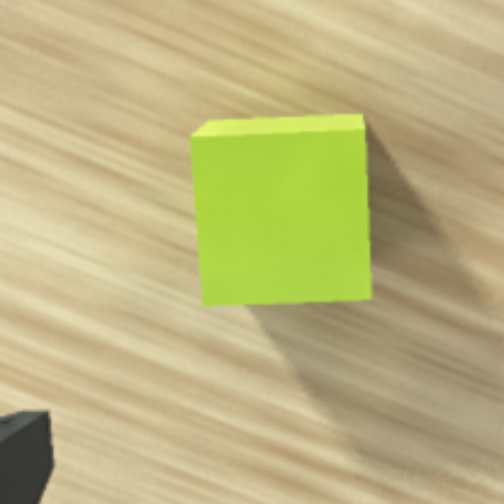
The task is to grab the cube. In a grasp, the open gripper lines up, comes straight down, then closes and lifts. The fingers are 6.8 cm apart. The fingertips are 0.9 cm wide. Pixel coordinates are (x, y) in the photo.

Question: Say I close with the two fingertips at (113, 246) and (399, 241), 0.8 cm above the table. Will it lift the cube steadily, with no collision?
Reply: Yes
